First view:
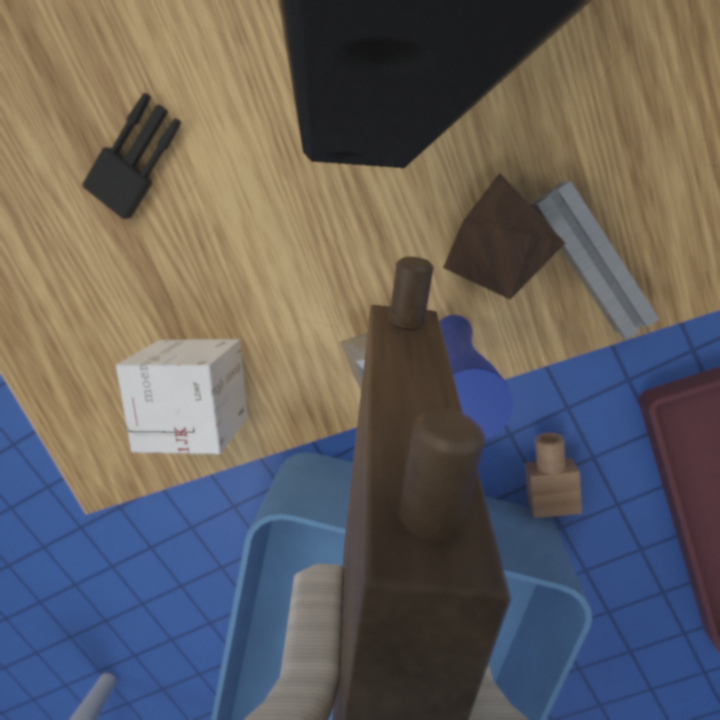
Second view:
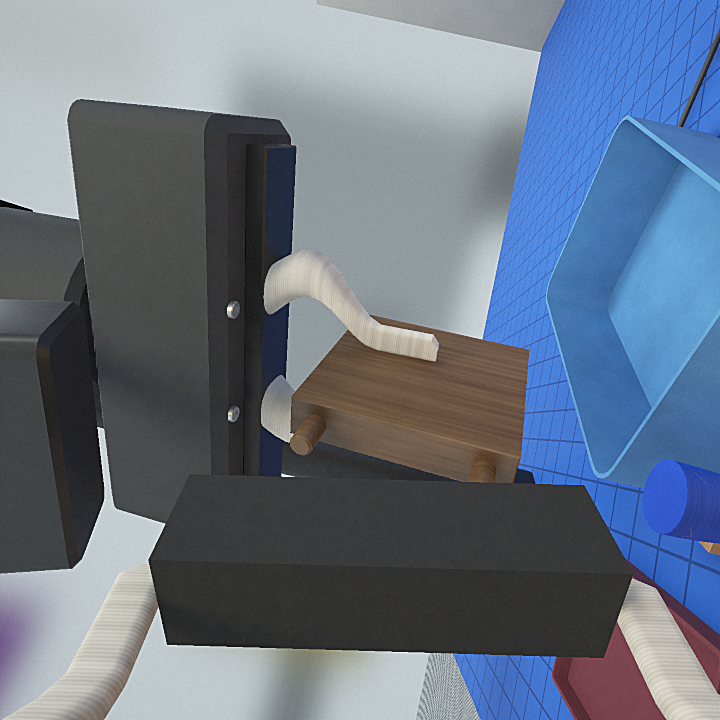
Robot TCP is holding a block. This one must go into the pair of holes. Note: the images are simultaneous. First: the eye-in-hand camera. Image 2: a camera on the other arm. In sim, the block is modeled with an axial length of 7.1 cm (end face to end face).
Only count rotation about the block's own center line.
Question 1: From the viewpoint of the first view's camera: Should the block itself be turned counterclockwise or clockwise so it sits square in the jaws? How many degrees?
1.2 deg counterclockwise
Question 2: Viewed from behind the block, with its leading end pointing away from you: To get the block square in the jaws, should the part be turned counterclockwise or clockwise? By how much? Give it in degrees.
1.2 deg clockwise
